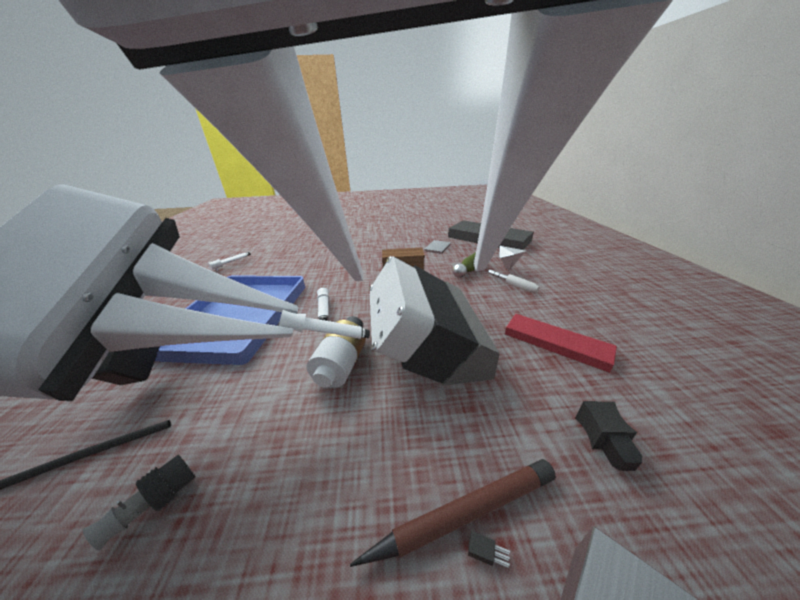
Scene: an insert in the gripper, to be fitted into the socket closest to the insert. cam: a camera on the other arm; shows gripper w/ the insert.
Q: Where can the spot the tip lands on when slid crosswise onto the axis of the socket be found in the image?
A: (372, 331)
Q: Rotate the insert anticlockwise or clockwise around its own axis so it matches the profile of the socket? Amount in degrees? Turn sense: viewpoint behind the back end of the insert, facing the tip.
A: Hard to tell from this view: probably between 7.0° clockwise and 36.0° anticlockwise. A closer look or another angle would help.
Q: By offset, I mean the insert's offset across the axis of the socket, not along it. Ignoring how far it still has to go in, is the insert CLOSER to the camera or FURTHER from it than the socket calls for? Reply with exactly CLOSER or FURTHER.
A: FURTHER
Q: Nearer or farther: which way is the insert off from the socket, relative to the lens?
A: Farther
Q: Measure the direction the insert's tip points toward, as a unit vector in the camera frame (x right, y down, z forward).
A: [0.93, 0.20, 0.32]
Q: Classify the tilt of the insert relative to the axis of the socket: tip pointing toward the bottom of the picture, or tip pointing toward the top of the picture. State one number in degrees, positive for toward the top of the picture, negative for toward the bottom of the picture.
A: 12.5
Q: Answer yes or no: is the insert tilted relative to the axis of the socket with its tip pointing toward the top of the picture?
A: Yes
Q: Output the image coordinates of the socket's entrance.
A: (381, 335)
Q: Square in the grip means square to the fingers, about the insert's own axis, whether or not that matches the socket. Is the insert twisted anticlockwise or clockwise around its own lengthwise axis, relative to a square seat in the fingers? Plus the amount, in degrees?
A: Unclear from this view: somewhere between 2.0° anticlockwise and 45.0° anticlockwise. A closer look or another angle would help.
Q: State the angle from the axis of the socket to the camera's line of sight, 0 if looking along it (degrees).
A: 69.1
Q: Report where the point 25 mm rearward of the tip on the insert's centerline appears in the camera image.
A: (336, 328)
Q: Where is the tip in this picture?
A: (369, 334)
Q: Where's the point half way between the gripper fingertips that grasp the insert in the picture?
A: (295, 321)
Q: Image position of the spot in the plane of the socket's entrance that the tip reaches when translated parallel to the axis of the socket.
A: (377, 337)
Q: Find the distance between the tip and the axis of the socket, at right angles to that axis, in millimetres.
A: 5.3
